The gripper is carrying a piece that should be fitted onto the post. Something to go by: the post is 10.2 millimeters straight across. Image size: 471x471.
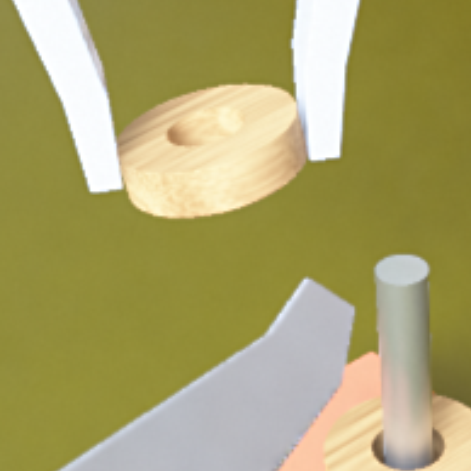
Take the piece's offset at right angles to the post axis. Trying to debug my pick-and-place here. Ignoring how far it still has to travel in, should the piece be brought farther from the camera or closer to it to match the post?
Closer

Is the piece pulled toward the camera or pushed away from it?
pushed

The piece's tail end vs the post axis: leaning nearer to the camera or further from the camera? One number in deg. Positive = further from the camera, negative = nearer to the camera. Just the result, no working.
4

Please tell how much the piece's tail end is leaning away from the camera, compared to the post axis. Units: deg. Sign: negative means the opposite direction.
4

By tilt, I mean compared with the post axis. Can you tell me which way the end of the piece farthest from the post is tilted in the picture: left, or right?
Left

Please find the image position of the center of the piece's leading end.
[218, 170]

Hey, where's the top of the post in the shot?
[401, 269]

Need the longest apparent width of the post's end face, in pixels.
54 px

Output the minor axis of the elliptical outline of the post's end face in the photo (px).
30 px

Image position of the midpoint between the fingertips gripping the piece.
[213, 157]

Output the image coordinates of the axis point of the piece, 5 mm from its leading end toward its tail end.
[212, 148]

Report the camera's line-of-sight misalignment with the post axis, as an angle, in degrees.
56°

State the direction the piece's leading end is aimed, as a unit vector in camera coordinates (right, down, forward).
[0.18, 0.82, 0.55]

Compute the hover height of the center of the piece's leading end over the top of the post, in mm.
13.8 mm

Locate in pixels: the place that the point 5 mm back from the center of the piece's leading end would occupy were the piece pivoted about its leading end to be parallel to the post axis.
[216, 148]

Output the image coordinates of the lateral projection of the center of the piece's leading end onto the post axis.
[399, 208]

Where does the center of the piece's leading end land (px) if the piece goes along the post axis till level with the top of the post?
[226, 231]
